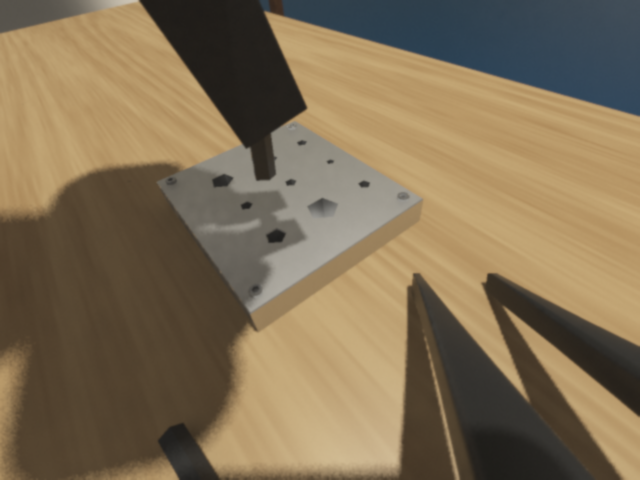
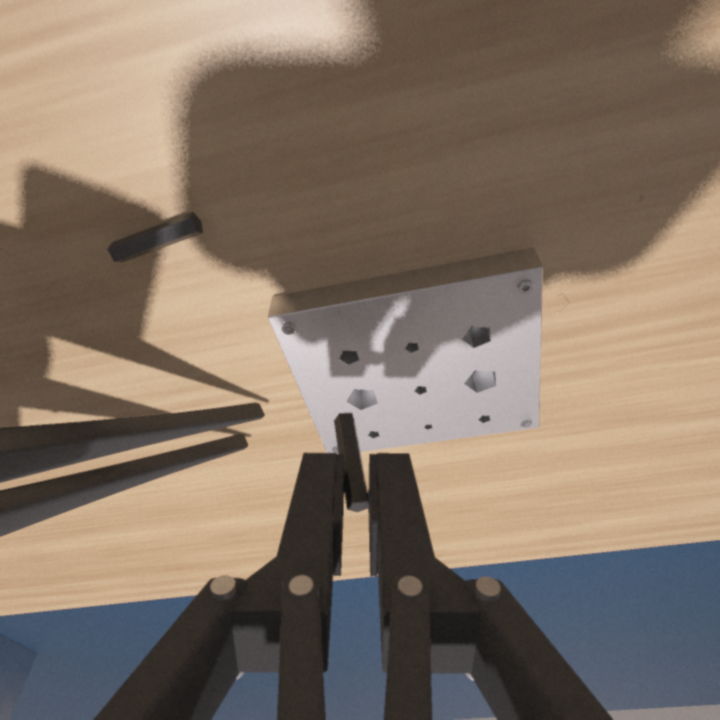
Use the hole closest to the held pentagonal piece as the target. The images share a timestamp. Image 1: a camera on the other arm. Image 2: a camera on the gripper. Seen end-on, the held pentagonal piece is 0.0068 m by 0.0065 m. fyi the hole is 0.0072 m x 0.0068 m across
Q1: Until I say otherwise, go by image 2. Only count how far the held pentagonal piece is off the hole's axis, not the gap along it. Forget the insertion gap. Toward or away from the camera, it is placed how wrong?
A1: Too far away from the camera
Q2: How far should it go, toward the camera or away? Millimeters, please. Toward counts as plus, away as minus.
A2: +1.2 mm
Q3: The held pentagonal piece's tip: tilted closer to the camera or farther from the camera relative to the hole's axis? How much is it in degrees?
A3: Closer, 7°
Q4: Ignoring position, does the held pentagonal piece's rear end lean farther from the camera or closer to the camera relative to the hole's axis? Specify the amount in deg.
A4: Farther, 7°
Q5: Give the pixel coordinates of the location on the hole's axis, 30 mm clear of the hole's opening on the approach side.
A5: x=347, y=423
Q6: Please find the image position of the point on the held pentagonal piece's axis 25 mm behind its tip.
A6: x=356, y=490
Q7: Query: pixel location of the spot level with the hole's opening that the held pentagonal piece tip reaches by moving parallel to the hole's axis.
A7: x=346, y=360
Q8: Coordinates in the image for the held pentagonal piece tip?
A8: x=344, y=417
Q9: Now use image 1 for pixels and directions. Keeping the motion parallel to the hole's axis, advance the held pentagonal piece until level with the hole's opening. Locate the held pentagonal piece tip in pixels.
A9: x=279, y=236
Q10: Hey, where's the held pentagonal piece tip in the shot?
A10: x=264, y=176
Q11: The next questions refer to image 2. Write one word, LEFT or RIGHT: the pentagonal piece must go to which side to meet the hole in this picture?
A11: RIGHT
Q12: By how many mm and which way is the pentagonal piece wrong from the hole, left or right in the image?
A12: 1.0 mm left
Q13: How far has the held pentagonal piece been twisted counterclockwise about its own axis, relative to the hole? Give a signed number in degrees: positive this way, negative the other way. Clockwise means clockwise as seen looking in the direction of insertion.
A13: -2
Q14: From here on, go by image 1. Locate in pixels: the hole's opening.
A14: x=275, y=235
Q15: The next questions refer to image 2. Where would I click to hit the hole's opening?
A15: x=349, y=357
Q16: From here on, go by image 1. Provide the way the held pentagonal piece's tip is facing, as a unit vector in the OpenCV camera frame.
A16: [0.04, 0.80, 0.59]
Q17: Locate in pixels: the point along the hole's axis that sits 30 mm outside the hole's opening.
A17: x=257, y=166
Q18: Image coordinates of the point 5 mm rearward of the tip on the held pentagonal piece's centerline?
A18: x=262, y=160
